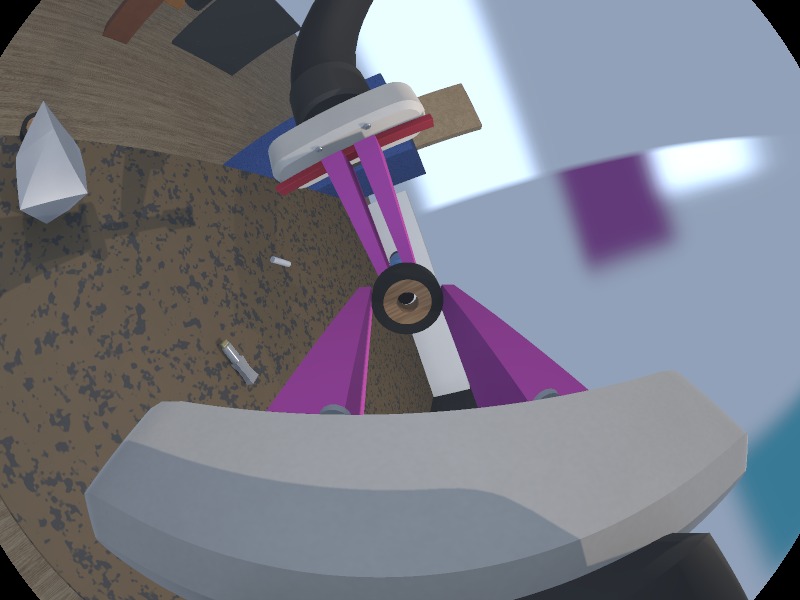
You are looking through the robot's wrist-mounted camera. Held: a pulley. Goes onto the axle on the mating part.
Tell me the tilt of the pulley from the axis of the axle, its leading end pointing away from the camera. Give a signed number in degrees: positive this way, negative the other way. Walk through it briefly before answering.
If it were straight, the pulley would be seen about 20° from end-on
It's seen about 22° from end-on
Its tail end leans 22 - 20 = 2° farther from the camera, so its leading end points closer to the camera
So: -2
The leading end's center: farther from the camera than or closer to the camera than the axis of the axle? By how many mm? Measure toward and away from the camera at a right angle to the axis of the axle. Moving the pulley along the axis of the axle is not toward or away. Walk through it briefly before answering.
Leading end at [406, 294], axle at [405, 296]
Gap along the axis ≈ 3.0 mm
Pushed straight on, it lands at [405, 292]
Its miss has a component of 3.4 px closer to the camera
Scale that way ≈ 1.86 px/mm
Offset = 3.4 / 1.86 = 1.8 mm
So: Closer, 1.8 mm
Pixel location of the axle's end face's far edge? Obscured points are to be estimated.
[407, 304]
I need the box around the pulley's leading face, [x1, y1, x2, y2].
[372, 262, 439, 324]
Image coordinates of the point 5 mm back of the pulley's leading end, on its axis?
[407, 298]
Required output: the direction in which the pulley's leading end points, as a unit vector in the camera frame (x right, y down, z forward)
[-0.03, -0.38, 0.92]
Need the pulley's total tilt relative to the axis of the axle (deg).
2°
